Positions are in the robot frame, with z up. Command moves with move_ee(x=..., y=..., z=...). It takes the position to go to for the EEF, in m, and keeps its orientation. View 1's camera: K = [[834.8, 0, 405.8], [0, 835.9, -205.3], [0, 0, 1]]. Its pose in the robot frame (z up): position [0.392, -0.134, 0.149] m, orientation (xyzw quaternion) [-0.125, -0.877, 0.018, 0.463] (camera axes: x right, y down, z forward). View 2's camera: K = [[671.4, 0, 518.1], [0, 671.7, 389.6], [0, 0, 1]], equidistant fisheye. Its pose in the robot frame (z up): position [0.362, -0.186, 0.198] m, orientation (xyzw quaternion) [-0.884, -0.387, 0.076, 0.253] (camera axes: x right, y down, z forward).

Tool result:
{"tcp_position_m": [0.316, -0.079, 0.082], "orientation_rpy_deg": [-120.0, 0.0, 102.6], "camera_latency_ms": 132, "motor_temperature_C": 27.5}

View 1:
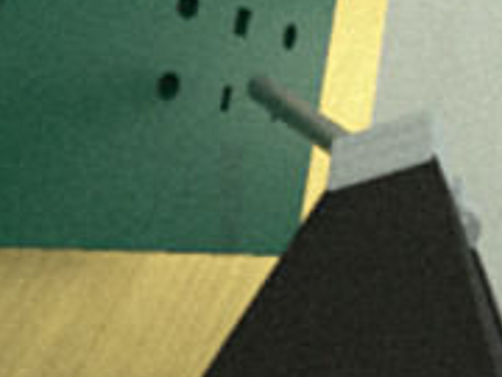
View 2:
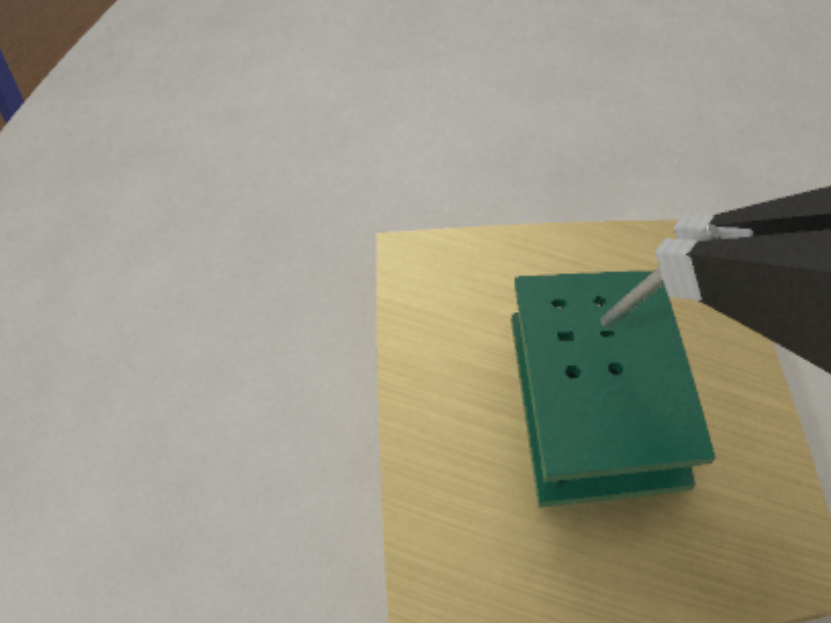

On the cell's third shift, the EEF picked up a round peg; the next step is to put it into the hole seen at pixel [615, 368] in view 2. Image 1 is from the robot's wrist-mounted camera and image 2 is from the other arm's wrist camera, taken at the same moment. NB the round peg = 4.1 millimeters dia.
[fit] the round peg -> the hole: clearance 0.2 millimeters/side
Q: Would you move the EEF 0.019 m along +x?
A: move_ee(x=0.335, y=-0.079, z=0.082)
